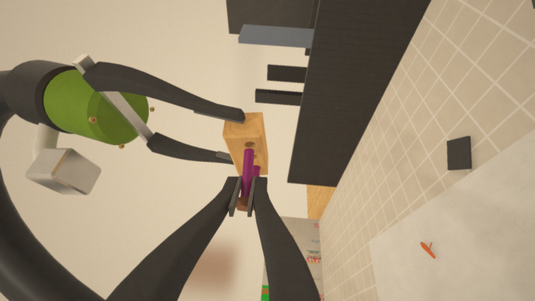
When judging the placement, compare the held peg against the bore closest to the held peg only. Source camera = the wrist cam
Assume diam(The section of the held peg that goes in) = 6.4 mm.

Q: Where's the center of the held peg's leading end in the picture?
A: (249, 150)

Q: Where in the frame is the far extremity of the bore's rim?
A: (249, 148)

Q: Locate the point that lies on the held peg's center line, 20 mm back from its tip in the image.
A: (247, 180)

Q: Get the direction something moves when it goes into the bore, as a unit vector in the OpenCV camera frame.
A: [0.02, -0.83, 0.55]

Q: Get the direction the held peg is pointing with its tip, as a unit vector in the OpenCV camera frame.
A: [0.02, -0.86, 0.50]

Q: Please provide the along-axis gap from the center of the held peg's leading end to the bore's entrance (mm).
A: 3.5

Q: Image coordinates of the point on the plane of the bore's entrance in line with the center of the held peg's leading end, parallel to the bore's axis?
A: (249, 146)

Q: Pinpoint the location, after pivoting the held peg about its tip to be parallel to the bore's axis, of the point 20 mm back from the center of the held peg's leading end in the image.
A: (247, 179)

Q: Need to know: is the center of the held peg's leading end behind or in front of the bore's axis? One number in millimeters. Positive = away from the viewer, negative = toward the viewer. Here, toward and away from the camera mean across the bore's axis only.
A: 1.2

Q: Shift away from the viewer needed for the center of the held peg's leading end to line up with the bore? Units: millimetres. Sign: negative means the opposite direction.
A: -1.2

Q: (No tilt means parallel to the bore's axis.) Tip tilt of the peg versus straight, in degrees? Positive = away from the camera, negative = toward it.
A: -3°

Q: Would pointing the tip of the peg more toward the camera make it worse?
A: Yes
